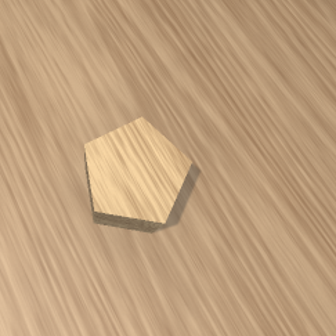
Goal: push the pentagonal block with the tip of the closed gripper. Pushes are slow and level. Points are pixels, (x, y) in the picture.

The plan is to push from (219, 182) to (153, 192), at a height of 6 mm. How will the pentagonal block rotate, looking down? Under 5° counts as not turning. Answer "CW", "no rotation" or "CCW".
no rotation
